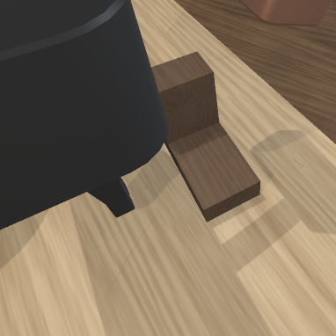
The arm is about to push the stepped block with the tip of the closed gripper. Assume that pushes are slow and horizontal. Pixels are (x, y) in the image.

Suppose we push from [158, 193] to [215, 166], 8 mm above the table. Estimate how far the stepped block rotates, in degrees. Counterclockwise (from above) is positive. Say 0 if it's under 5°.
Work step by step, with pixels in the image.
In the image, it goes mostly right.
The center of mass is at [195, 132]. Projected to the push's height, it's at [198, 144].
The push's line passes below the center of mass.
Pushing right, below the center of mass, turns it counterclockwise.
Answer: 33
